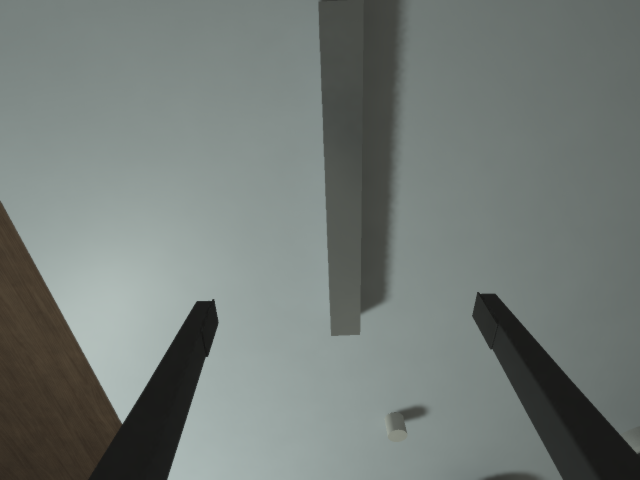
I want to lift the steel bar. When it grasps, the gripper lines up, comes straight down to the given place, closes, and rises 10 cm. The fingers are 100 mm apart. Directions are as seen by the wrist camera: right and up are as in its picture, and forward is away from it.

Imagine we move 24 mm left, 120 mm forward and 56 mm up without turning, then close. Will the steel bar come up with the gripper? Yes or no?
Yes

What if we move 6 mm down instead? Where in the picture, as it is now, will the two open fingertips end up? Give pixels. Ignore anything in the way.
(216, 327) and (474, 320)

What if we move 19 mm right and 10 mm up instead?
(266, 285) and (523, 279)
